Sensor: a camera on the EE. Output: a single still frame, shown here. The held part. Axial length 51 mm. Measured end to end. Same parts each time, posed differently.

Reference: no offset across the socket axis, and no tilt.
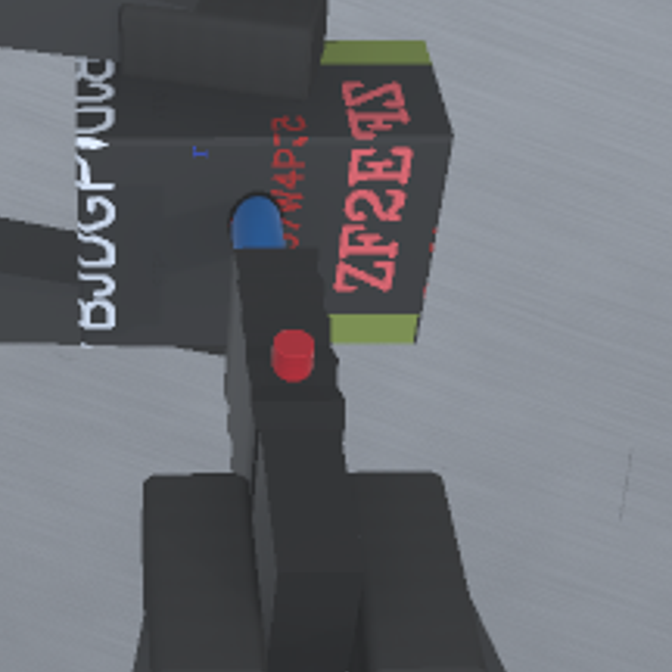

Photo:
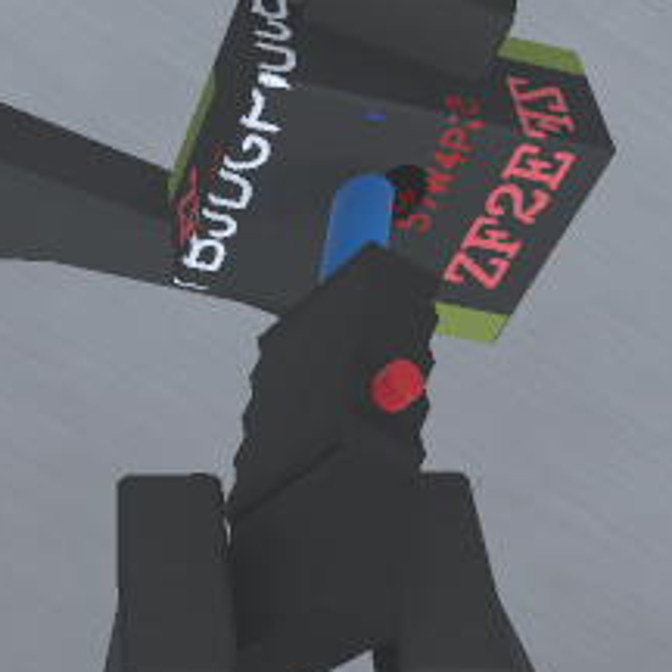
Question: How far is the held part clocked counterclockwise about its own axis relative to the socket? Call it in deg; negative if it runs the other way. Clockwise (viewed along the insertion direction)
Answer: -13
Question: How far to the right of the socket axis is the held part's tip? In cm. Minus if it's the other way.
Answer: -0.34
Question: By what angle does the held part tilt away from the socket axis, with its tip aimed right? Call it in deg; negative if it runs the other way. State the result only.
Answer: 14
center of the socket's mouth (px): (398, 196)
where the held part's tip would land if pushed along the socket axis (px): (360, 184)

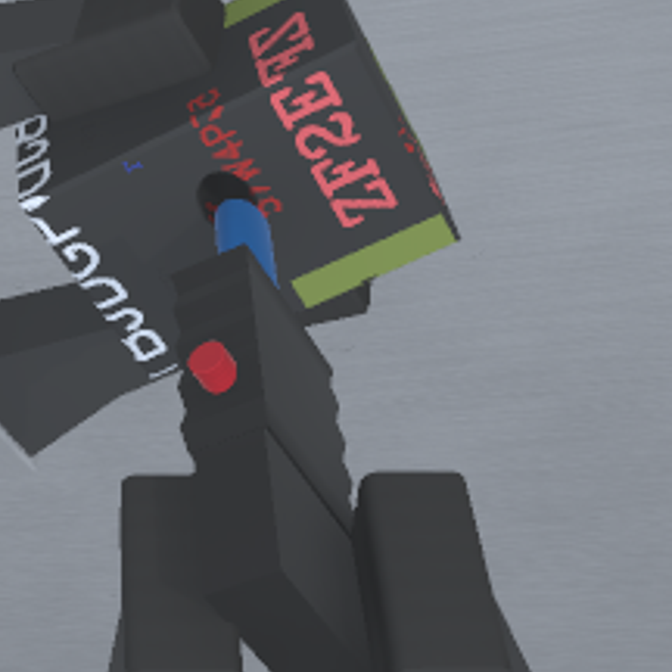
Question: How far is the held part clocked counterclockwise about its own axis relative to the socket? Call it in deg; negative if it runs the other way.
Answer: 1
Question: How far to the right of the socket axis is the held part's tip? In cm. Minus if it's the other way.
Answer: 0.09
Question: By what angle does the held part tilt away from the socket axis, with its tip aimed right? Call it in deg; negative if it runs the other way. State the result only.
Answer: 4
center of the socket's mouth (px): (227, 202)
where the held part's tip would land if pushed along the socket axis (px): (241, 222)

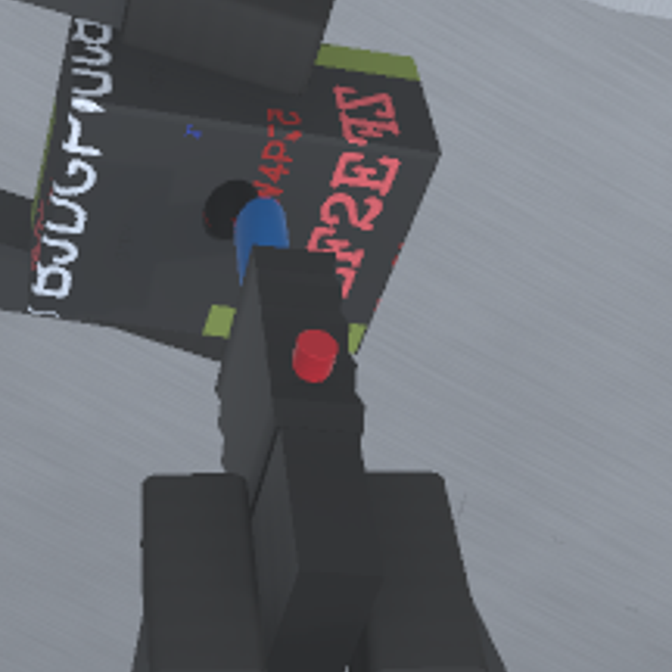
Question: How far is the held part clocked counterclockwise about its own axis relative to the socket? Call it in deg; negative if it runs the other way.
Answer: 3
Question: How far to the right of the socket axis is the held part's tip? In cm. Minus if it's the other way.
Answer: 0.27
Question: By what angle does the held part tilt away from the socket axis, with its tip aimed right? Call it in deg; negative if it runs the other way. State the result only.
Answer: 0
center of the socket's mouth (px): (231, 211)
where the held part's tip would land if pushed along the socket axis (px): (259, 223)

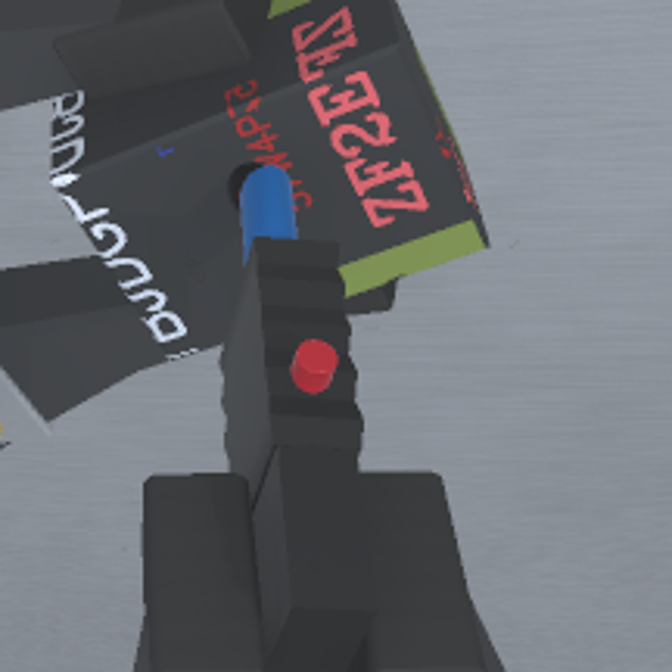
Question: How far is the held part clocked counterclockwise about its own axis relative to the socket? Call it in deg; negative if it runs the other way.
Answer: -33
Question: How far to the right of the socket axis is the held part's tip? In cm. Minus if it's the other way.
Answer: 0.07
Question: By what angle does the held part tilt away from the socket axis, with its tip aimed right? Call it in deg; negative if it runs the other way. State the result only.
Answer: 2
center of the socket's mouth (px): (258, 193)
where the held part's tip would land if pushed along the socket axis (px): (264, 181)

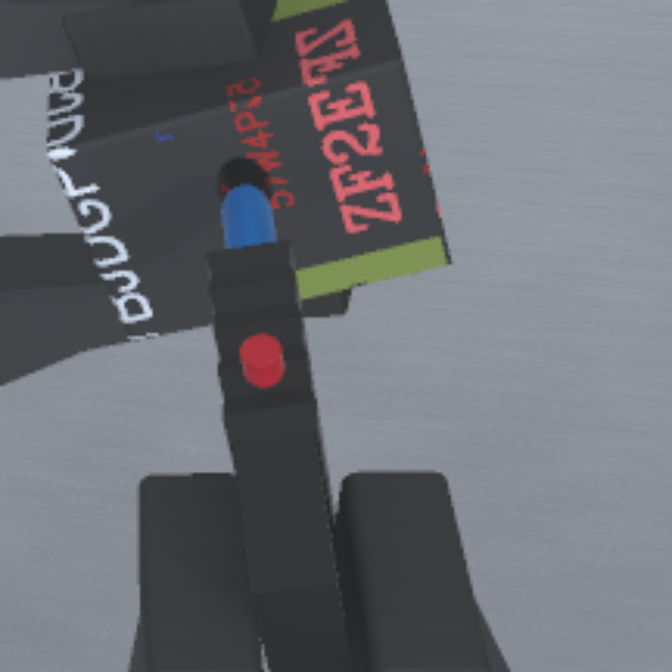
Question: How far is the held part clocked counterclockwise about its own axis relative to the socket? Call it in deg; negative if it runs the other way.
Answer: -7
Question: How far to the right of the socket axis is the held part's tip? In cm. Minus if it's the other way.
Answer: -0.01
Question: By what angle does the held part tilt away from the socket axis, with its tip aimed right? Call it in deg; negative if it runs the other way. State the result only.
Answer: 0
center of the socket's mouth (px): (244, 188)
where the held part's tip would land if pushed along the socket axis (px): (242, 177)
